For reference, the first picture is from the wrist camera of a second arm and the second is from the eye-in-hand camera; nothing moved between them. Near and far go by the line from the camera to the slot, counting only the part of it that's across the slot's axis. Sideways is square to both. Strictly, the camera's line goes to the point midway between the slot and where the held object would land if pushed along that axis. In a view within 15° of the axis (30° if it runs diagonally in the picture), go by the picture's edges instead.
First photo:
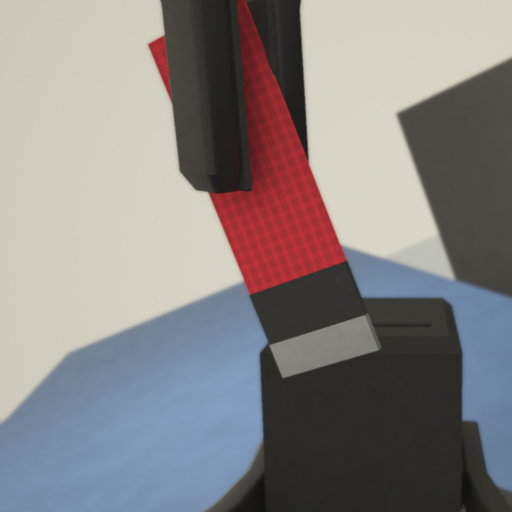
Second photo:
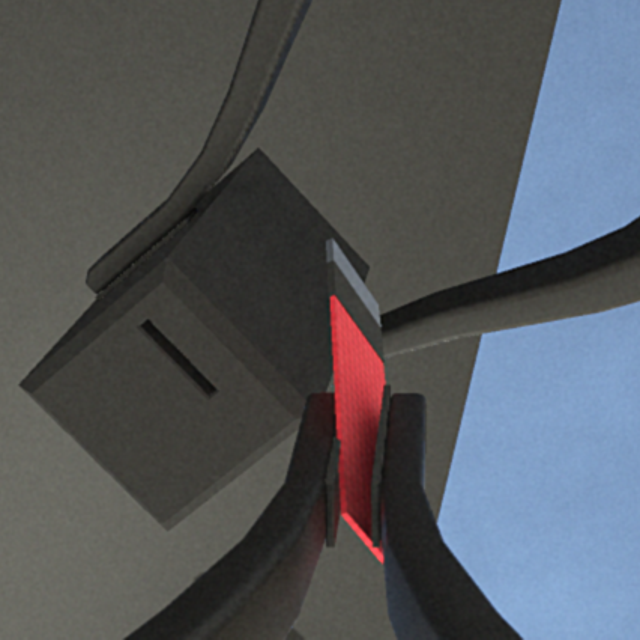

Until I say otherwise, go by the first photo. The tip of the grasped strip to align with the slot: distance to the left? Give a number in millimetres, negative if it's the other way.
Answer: -7.5
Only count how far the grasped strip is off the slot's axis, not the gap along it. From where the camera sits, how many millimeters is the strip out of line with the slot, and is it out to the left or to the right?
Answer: 7.5 mm, to the left
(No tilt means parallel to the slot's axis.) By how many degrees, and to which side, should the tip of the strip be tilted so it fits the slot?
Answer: 20° to the left
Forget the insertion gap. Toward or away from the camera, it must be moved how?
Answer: Away from the camera
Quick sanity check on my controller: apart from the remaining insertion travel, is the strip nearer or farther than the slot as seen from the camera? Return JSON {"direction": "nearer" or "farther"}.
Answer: {"direction": "nearer"}
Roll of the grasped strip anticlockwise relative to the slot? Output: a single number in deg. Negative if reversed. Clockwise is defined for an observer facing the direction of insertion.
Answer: -16
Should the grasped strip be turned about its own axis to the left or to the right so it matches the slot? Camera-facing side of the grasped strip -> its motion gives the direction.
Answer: Right
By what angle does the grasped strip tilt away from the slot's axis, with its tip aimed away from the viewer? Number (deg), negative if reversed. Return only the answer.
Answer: -5
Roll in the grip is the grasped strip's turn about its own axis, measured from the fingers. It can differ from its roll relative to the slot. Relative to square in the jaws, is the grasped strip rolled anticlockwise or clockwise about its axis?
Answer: Anticlockwise
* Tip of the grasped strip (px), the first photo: (330, 363)
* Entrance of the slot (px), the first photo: (389, 325)
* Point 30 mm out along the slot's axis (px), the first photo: (387, 123)
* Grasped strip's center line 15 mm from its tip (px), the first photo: (279, 234)
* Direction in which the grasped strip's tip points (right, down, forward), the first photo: [0.35, 0.93, 0.10]
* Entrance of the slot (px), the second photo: (178, 358)
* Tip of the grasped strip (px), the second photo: (352, 273)
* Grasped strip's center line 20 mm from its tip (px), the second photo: (362, 397)
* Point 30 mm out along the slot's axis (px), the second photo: (86, 498)
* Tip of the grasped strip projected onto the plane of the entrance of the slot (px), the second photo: (356, 263)
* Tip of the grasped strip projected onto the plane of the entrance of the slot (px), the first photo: (331, 390)
